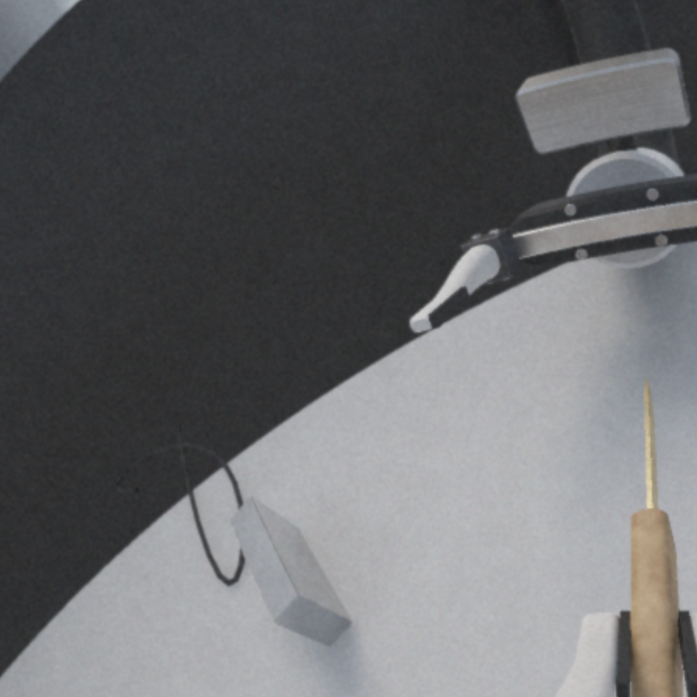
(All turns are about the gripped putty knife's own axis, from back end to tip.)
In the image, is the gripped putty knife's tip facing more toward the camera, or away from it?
Away
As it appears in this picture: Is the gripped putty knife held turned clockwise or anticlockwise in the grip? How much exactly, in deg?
Anticlockwise, 11 degrees
